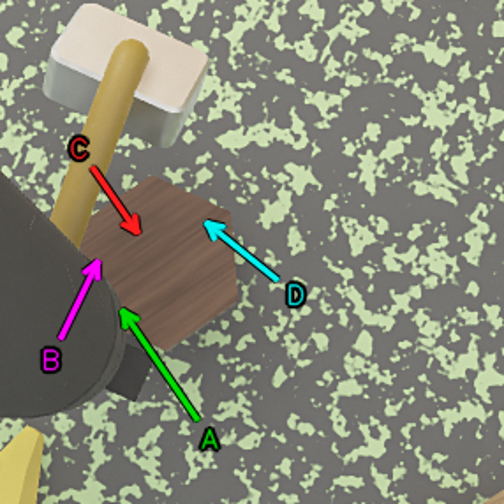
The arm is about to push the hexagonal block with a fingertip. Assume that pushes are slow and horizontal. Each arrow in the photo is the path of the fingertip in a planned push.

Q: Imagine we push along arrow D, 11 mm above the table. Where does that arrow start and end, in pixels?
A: From (276, 279) to (207, 223)

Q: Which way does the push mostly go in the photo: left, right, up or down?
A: left

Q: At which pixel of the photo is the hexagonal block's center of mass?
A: (159, 265)

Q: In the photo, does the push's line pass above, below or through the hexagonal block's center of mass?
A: Above it

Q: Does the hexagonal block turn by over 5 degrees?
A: Yes
